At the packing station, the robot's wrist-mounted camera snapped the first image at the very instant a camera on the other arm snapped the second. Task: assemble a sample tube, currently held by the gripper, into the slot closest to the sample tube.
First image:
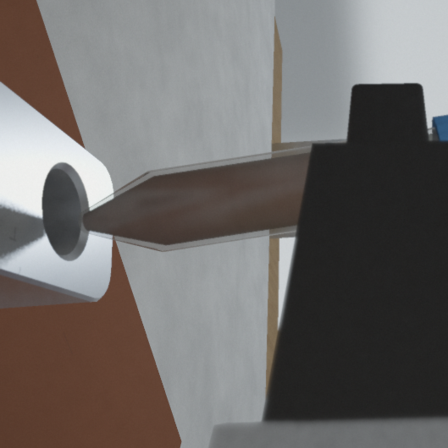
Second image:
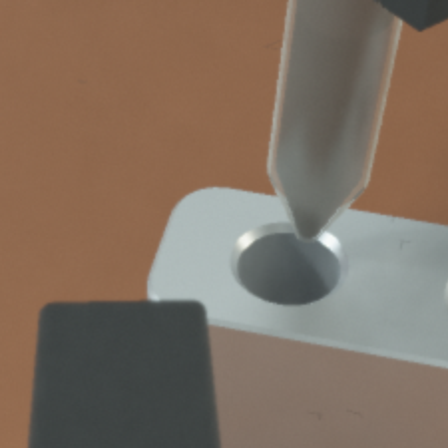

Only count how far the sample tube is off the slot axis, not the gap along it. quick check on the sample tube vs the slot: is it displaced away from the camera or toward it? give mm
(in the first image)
toward the camera, 3 mm

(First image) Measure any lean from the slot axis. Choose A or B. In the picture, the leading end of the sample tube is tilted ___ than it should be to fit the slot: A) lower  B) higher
A

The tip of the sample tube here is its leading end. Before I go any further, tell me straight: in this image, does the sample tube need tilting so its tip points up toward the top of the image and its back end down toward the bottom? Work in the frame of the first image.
Yes
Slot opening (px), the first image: [67, 211]
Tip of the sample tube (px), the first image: [83, 222]
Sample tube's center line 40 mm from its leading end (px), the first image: [260, 195]
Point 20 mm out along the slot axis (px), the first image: [156, 205]
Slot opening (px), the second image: [289, 262]
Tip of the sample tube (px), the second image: [307, 233]
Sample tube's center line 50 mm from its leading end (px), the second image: [343, 19]
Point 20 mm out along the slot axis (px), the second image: [297, 181]
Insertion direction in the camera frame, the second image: [-0.01, 0.57, 0.82]
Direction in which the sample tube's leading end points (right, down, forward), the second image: [-0.04, 0.50, 0.87]
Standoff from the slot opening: 5 mm
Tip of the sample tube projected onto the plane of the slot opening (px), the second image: [305, 252]
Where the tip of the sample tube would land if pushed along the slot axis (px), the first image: [61, 224]

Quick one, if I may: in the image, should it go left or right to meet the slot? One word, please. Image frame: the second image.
left

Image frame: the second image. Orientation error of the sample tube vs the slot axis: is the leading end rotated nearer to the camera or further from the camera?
Further

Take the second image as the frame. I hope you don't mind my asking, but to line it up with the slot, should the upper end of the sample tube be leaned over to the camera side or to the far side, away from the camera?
Far side
